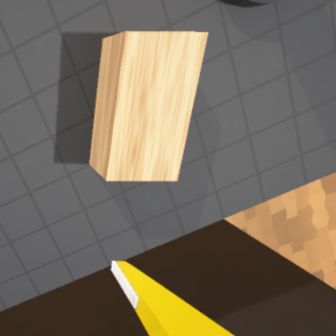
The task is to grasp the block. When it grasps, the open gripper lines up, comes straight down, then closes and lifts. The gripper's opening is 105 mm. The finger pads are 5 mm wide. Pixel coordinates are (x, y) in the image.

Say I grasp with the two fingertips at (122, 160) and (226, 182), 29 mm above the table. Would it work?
No
